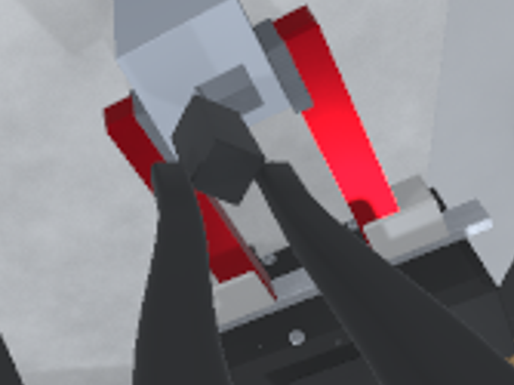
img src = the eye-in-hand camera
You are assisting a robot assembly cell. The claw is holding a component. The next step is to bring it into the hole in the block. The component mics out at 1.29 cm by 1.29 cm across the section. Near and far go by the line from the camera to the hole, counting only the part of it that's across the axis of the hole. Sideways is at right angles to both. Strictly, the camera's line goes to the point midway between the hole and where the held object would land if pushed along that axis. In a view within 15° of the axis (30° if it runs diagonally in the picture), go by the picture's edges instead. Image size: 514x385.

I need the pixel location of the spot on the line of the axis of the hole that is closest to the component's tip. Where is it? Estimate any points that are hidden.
(231,103)

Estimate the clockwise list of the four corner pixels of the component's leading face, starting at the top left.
(193,95), (234,112), (213,150), (173,134)

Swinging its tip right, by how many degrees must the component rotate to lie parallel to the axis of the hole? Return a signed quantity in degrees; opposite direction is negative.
4.2

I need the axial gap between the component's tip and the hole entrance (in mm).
4.1 mm

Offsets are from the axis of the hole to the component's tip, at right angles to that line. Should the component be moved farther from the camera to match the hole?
No

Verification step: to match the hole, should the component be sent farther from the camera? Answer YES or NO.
NO

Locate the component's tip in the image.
(204,123)

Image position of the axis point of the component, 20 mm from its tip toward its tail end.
(218,154)

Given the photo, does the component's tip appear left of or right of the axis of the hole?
left

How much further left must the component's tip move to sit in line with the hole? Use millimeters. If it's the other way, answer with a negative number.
-8.1

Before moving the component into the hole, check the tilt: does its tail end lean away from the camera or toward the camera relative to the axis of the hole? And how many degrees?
toward, 6.1°

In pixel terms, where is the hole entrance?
(229,96)

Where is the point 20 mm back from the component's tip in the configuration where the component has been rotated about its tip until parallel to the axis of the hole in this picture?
(214,164)

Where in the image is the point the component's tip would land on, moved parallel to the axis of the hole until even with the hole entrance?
(202,116)

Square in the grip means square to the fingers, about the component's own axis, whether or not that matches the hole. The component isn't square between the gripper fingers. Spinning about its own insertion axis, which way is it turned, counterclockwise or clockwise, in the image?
clockwise

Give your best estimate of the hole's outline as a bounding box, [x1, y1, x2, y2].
[193, 63, 264, 127]
